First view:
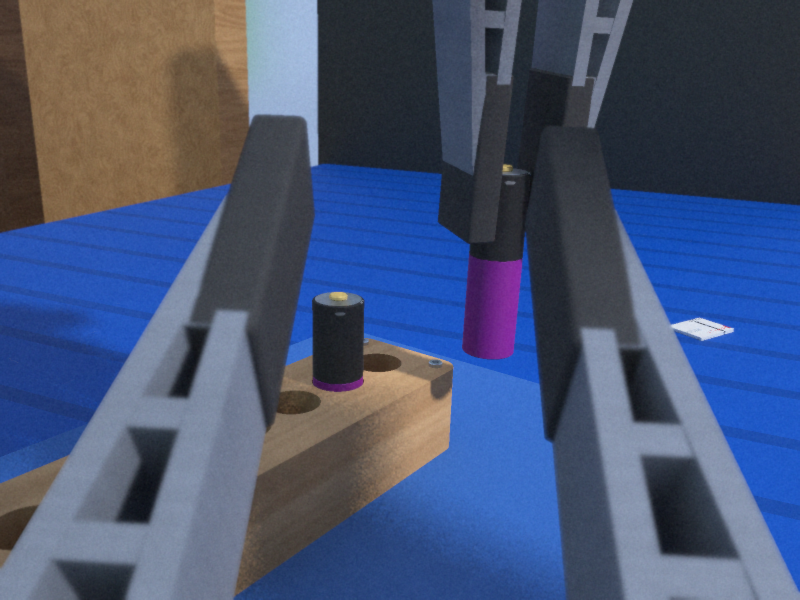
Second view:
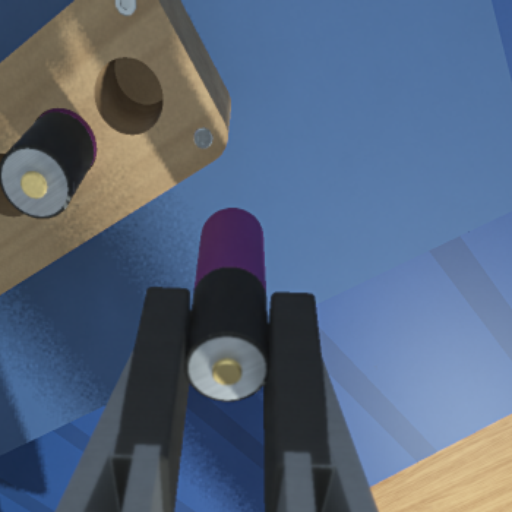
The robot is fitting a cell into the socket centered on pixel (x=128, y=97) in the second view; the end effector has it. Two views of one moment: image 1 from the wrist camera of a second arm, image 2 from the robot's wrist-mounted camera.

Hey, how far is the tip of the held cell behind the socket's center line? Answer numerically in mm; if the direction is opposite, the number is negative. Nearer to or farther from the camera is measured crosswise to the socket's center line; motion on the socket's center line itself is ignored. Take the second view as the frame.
18
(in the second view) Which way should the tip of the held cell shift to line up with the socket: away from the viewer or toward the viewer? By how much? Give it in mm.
18 mm toward
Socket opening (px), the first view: (377, 362)
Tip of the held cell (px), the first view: (487, 350)
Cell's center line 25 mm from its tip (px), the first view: (495, 264)
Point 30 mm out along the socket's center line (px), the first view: (379, 266)
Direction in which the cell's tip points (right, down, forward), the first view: [-0.04, 0.95, 0.31]
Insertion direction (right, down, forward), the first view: [-0.03, 0.95, 0.31]
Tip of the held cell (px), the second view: (232, 238)
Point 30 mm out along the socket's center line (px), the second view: (102, 141)
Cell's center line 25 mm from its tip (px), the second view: (230, 293)
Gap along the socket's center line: 11 mm
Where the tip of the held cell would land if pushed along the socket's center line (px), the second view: (233, 219)
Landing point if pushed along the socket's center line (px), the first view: (485, 386)
